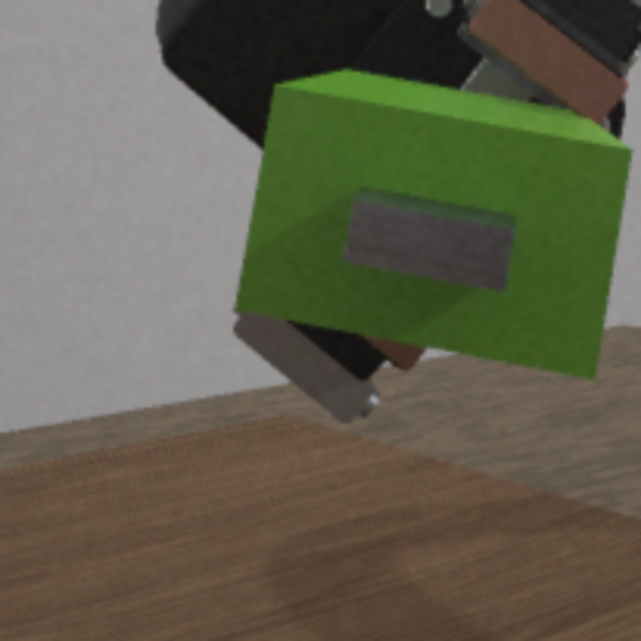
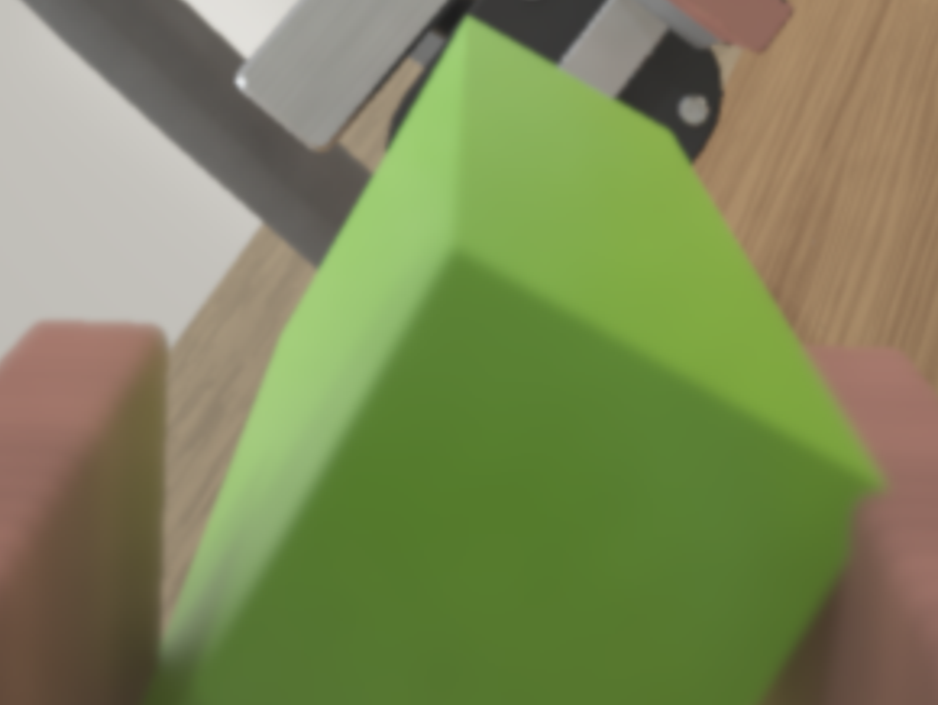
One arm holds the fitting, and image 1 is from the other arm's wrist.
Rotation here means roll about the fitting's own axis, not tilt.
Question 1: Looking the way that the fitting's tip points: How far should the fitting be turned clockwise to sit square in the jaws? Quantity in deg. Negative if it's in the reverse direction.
-28
